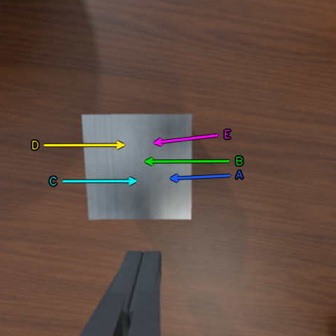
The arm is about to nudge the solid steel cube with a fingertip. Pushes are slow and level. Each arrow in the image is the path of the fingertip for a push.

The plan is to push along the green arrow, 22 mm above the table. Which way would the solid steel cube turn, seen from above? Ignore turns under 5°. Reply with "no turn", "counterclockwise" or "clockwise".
no turn
